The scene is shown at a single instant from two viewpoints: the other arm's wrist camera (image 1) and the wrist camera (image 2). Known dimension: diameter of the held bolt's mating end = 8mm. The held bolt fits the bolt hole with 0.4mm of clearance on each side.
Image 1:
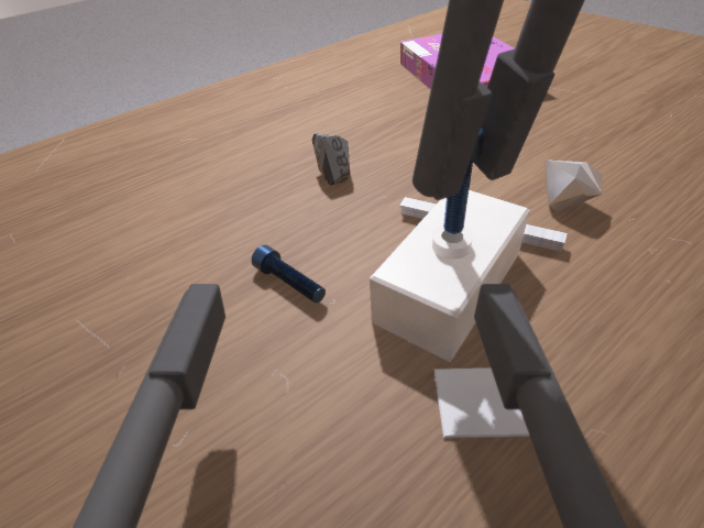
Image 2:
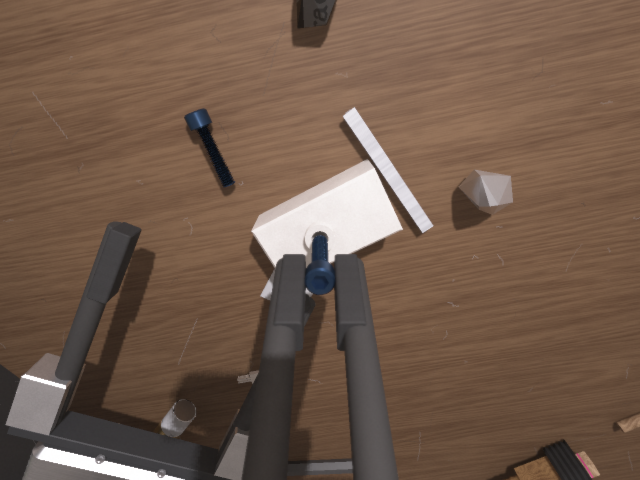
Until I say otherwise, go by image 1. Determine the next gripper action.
It's lined up and straight, so guide it straight in.
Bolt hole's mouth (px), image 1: [452, 235]
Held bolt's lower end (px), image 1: [453, 228]
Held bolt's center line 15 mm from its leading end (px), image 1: [457, 196]
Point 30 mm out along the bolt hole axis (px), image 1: [460, 170]
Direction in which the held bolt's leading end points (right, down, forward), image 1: [0.07, 0.72, 0.69]
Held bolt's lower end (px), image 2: [320, 242]
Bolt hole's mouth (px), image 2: [320, 239]
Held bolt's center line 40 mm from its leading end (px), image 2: [320, 281]
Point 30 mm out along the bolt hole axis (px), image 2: [320, 265]
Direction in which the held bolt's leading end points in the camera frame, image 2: [0.00, -0.38, 0.92]
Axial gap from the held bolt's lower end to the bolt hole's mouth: 4 mm
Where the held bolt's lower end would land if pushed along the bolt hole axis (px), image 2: [320, 239]
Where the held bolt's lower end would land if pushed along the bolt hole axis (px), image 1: [452, 235]
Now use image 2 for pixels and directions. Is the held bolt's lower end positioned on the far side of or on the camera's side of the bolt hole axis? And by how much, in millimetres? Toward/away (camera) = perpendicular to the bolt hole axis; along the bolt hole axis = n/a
0 mm
